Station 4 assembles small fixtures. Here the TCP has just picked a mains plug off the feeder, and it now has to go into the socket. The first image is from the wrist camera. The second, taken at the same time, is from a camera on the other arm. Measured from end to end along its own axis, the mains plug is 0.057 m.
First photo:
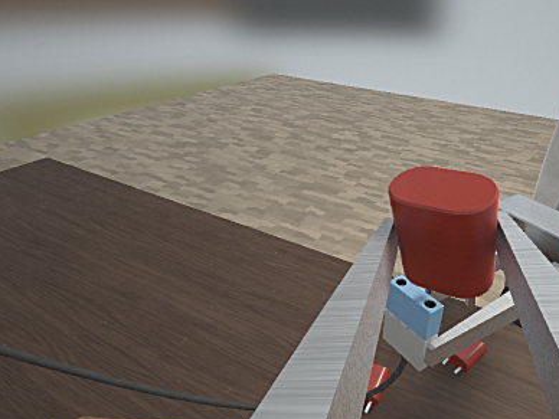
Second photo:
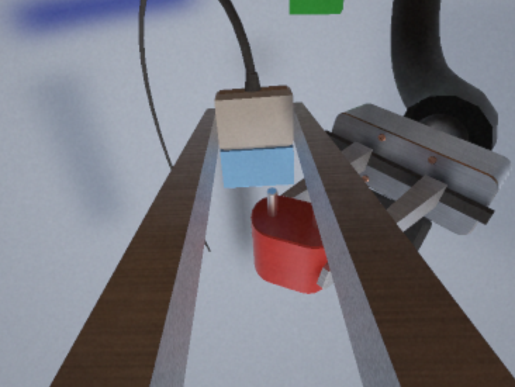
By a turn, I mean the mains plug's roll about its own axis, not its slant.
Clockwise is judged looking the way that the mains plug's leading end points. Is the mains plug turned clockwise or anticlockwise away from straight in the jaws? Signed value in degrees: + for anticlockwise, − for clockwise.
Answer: -24.9
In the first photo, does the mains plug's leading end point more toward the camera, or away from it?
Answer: away
